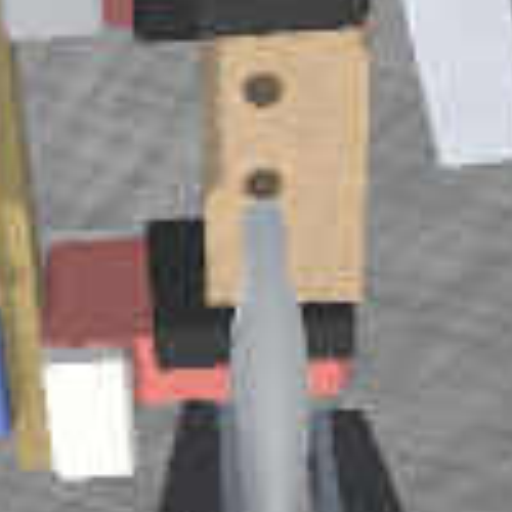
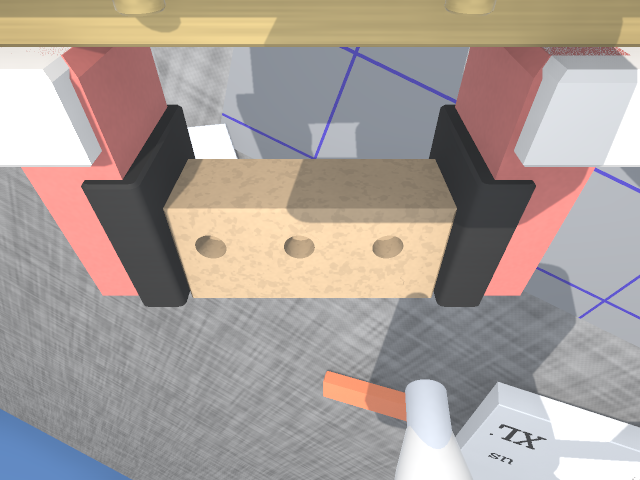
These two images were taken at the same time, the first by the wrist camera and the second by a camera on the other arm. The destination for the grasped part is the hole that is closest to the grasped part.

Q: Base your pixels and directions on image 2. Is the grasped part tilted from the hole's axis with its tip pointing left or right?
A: right
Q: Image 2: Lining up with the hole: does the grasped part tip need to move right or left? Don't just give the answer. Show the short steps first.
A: Tip at [425, 389], hole at [387, 247]
Gap along the axis ≈ 26.3 mm
Pushed straight in, it lands at [393, 241]
Its miss has a component of 6.7 px right
Scale that way ≈ 6.0 px/mm
Offset = 6.7 / 6.0 = 1.1 mm
Final answer: left
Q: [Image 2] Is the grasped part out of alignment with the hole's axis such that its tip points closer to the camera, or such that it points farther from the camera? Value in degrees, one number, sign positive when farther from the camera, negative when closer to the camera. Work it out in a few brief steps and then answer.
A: If it were straight, the grasped part would be seen about 63° from end-on
It's seen about 60° from end-on
Its tail end leans 63 - 60 = 3° closer to the camera, so its tip points farther from the camera
Final answer: 3
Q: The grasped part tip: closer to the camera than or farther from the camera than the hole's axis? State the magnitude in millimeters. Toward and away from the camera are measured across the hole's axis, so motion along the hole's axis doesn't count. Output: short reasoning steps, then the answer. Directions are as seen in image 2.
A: Image 2: tip at [425, 389], hole at [387, 247]
Image 1: tip at [263, 216], hole at [262, 89]
Let g be the gap along the axis, d the offset away from image 2's camera, and s the offset to the right in image 2
s ≈ 1.1 mm
In image 2 it looks 17.2 mm out along the axis: 0.68 g + 0.73 d - 0.01 s = 17.2
In image 1 it looks -1.3 mm across the axis (right is positive): 0.98 d - 0.2 s = -1.3
Solving: g = 26.5 mm, d = -1.1 mm
Final answer: 1.1 mm closer
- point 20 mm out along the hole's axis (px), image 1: [272, 187]
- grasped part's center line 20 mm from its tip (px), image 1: [269, 355]
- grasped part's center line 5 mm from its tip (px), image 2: [429, 433]
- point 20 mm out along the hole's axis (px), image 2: [407, 349]
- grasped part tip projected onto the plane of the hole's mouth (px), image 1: [252, 85]
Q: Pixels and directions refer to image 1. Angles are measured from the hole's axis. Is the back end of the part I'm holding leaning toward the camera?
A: No.
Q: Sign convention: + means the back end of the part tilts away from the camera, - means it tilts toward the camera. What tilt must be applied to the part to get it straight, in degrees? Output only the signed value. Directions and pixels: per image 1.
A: -7
